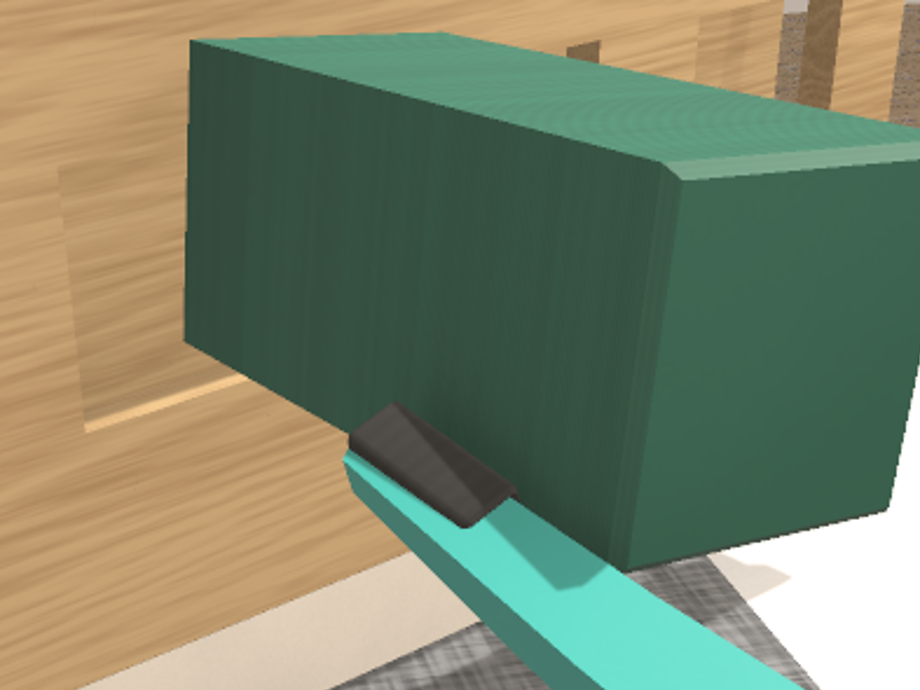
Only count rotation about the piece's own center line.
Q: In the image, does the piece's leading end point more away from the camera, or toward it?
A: away
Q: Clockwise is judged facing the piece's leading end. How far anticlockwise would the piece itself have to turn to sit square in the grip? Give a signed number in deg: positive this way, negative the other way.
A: -28
